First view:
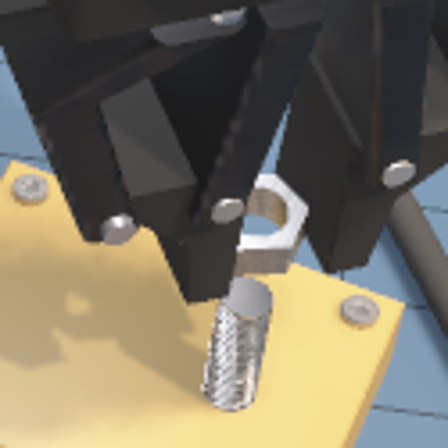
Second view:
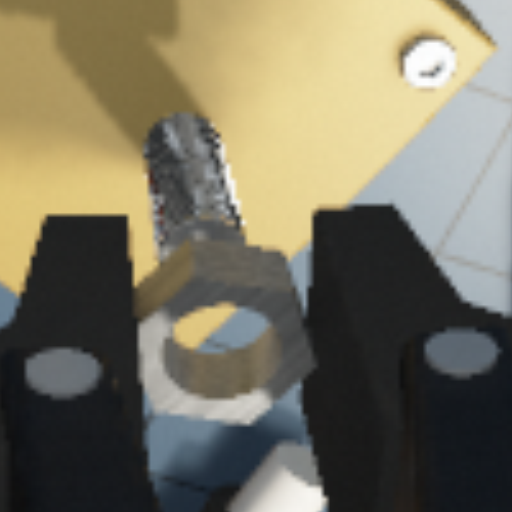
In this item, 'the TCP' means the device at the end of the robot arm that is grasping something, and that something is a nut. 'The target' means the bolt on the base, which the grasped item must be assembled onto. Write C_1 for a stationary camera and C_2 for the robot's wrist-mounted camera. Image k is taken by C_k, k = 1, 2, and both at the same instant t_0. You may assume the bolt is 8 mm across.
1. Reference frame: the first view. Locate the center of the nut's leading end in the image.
(252, 239)
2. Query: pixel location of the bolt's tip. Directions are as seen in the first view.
(246, 296)
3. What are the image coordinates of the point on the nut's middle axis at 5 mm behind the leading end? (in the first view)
(255, 218)
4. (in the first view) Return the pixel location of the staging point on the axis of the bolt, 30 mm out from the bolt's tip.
(271, 164)
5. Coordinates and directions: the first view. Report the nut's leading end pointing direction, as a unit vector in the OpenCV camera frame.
[0.07, 0.67, 0.73]
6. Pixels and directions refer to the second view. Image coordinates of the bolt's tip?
(203, 256)
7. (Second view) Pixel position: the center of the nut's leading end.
(217, 307)
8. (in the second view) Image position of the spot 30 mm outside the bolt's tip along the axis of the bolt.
(240, 453)
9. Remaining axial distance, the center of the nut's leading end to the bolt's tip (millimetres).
12 mm
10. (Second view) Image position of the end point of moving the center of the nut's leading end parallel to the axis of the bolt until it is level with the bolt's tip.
(204, 242)
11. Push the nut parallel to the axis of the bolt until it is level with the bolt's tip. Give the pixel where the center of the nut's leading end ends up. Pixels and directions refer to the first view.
(243, 289)
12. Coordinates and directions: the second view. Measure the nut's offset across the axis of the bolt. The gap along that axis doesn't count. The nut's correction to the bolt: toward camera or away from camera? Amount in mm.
Away from camera, 1 mm.
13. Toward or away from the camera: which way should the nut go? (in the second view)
Away from the camera
